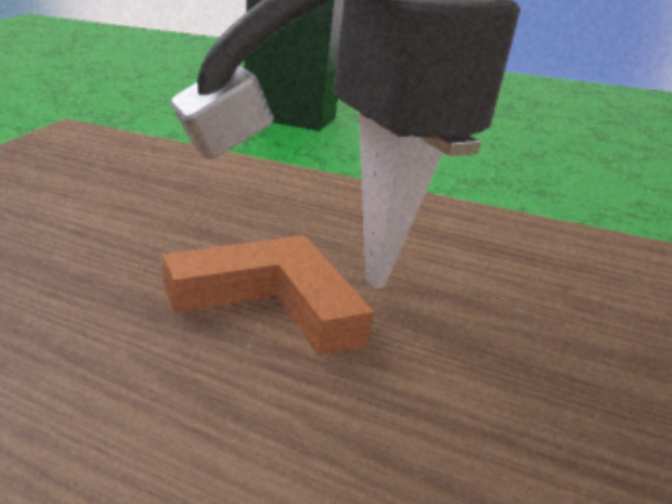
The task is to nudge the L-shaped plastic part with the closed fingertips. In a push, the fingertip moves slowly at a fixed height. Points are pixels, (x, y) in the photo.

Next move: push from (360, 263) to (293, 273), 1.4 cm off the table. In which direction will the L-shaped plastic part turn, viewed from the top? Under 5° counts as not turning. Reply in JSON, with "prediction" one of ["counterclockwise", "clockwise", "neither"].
{"prediction": "neither"}
